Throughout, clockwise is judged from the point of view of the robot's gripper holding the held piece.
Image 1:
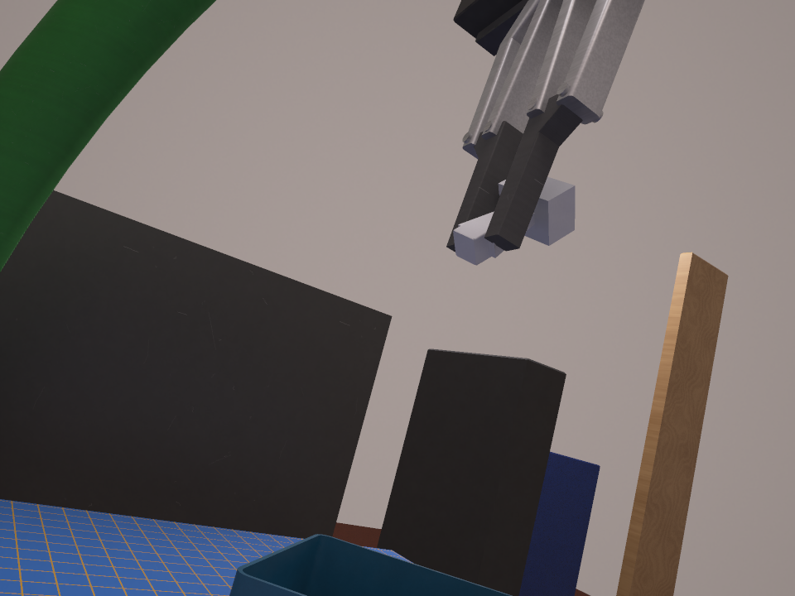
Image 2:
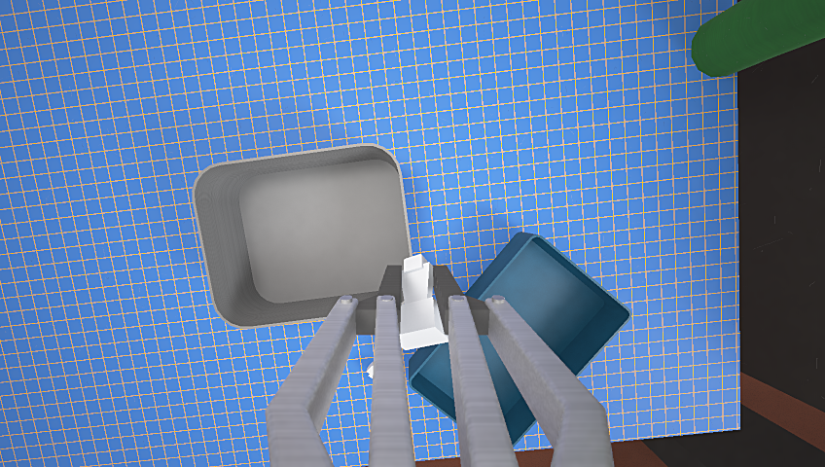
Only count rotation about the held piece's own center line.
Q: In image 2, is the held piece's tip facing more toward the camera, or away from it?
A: Away

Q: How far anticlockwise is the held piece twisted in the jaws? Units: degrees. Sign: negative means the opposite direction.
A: 29

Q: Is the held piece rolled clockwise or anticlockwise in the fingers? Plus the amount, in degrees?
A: Anticlockwise, 29 degrees
